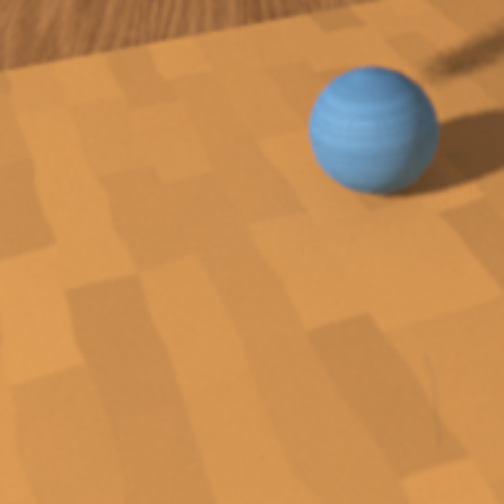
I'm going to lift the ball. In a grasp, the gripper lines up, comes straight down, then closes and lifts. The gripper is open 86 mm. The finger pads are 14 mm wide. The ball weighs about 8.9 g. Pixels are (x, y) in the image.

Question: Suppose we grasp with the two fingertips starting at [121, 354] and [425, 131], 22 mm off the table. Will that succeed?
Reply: No.
